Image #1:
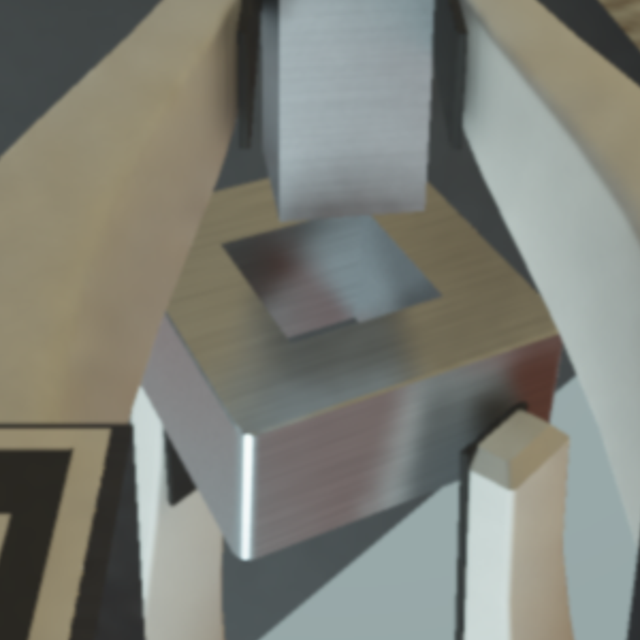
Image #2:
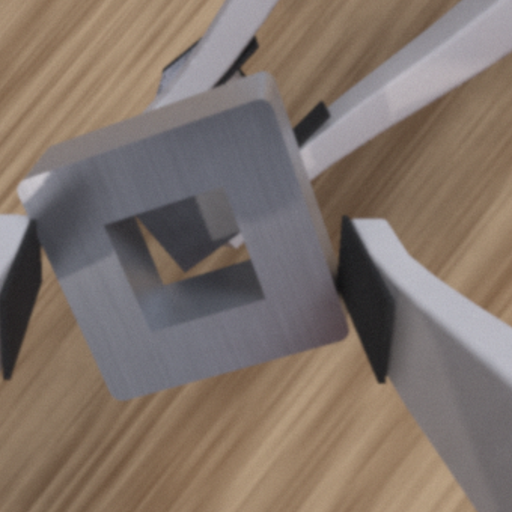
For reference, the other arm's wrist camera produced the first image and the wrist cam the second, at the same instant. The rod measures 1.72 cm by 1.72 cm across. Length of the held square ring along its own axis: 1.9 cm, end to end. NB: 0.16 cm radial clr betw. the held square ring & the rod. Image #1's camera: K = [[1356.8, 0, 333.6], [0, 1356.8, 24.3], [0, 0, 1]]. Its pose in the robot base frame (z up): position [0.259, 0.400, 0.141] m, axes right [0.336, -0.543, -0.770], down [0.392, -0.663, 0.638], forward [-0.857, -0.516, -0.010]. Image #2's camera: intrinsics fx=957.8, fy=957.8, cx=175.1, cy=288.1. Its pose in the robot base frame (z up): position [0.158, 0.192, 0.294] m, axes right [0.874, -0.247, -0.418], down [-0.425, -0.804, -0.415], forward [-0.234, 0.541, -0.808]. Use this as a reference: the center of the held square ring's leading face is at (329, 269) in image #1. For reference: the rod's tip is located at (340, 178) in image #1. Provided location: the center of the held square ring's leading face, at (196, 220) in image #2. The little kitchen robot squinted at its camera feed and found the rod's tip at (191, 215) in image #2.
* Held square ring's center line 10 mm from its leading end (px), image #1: (325, 332)
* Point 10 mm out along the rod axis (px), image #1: (339, 247)
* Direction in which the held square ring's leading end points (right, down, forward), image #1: [0.05, -0.88, -0.46]
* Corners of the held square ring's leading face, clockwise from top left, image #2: (41, 149), (271, 67), (346, 289), (131, 351)
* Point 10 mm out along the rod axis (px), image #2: (189, 233)
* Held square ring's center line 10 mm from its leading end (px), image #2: (190, 241)
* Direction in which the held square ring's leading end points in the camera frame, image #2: [0.11, -0.43, 0.90]
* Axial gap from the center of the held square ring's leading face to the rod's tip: 11 mm
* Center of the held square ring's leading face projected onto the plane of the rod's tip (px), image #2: (197, 200)
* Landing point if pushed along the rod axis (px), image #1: (330, 191)

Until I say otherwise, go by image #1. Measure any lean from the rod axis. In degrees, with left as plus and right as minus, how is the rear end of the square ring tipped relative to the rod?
+2°

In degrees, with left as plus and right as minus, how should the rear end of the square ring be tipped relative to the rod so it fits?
-2°

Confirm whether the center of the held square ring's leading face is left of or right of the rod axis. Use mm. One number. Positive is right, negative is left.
-1

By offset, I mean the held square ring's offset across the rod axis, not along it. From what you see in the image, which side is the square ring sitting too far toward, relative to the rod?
The left

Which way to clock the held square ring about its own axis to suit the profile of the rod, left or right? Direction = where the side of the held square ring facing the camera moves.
Left

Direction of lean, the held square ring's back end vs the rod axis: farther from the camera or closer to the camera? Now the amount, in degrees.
3° farther

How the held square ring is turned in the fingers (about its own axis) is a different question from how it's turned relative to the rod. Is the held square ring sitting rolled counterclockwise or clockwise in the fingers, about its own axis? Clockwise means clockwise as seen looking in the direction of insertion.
Counterclockwise

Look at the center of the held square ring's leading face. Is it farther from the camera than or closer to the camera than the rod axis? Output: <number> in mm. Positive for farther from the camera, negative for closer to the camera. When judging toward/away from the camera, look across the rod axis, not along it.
-3

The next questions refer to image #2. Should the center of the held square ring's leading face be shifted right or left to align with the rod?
Left

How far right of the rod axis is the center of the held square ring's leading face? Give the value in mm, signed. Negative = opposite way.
1
